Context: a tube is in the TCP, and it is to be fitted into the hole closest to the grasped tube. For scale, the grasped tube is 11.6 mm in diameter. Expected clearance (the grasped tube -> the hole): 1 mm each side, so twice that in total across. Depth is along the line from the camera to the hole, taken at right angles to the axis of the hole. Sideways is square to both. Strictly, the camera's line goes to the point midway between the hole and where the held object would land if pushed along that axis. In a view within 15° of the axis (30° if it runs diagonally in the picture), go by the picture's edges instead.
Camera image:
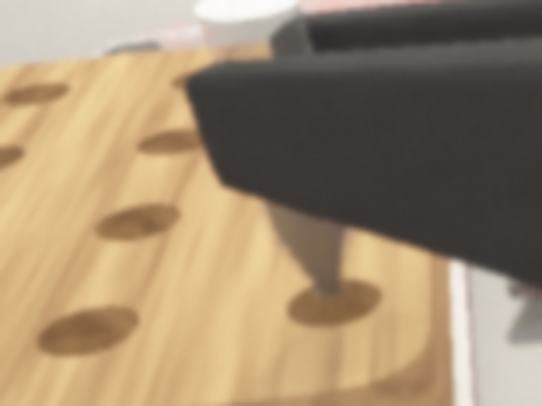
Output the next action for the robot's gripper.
It's lined up and straight, so slide it straight in.
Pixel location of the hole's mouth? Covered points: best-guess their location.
(334, 302)
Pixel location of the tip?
(331, 297)
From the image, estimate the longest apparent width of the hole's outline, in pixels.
98
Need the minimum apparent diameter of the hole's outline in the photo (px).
47
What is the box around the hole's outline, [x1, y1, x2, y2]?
[286, 278, 382, 327]
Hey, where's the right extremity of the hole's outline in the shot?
(381, 292)
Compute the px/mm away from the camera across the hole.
3.4
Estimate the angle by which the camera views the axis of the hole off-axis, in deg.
62
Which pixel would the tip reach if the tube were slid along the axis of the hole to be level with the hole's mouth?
(332, 302)
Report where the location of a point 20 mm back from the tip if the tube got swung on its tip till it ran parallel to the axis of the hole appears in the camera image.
(291, 160)
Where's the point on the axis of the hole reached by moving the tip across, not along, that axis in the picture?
(333, 297)
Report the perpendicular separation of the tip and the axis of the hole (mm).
0
